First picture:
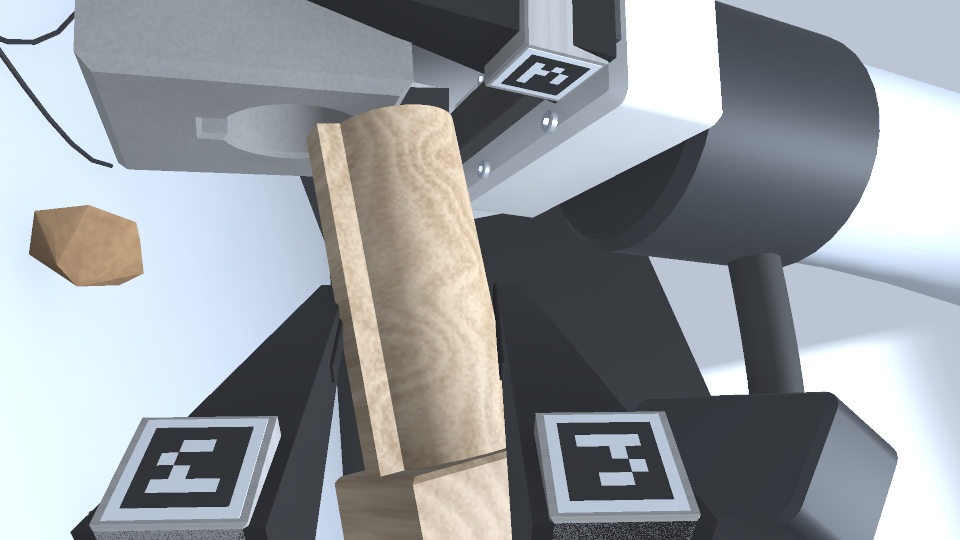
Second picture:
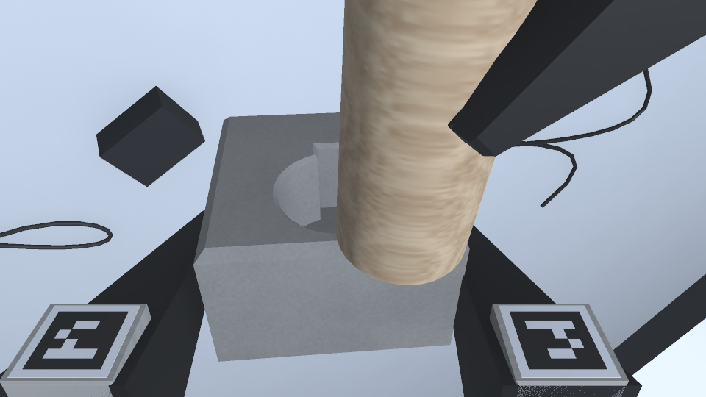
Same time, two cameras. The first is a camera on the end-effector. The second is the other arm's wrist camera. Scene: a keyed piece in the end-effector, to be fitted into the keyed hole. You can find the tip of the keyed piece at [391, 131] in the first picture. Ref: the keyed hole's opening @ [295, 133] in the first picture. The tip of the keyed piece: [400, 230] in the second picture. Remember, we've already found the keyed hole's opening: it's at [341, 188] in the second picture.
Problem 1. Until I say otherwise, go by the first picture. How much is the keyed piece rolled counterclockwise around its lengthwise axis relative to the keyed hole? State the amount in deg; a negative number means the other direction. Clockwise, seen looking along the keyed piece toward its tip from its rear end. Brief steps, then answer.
Across its tip, its midline runs from [321, 130] to [453, 132]
Matched to the keyed hole, that would run from [318, 136] to [458, 127]
So it's rolled about 11° clockwise
=> -11

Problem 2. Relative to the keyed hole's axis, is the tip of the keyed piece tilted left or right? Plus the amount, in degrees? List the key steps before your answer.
Tip at [391, 131]
50 mm back along its center line: [440, 380]
If it were straight, that would be at [404, 385]
The difference has a component of 35.9 px right
At about 5.32 px/mm, that's 35.9 / 5.32 = 6.7 mm
Its rear end leans asin(6.7 / 50) = 8° that way, so its tip points left
=> left, 8°

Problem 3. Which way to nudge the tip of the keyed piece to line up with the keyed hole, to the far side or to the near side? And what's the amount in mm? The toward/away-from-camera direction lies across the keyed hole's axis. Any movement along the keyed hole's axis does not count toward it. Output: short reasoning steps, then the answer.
The first picture: tip at [391, 131], keyed hole at [295, 133]
The second picture: tip at [400, 230], keyed hole at [341, 188]
Let g be the gap along the axis, d the offset away from the first picture's camera, and s the offset to the right in the first picture
s ≈ 19.0 mm
In the first picture it looks -0.8 mm out along the axis: 0.93 g + 0.36 d - 0.02 s = -0.8
In the second picture it looks 11.4 mm across the axis (right is positive): -0.97 d + 0.24 s = 11.4
Solving: g = 2.3 mm, d = -7.1 mm
=> far side, 7.1 mm
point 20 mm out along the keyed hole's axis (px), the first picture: [298, 228]
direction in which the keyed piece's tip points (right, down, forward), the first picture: [-0.21, -0.97, 0.16]
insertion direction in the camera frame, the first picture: [-0.07, -0.98, 0.18]
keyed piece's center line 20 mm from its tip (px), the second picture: [414, 151]
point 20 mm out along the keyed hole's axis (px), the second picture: [340, 106]
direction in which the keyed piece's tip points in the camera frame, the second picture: [-0.05, 0.70, 0.71]
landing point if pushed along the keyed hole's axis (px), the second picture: [400, 240]
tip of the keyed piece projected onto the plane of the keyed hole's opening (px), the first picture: [390, 120]

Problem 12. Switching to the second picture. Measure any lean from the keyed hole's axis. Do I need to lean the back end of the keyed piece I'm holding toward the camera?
No.

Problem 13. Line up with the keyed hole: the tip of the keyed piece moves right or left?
left

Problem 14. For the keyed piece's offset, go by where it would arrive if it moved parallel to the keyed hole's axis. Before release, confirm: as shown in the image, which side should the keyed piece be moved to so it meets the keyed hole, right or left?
Left
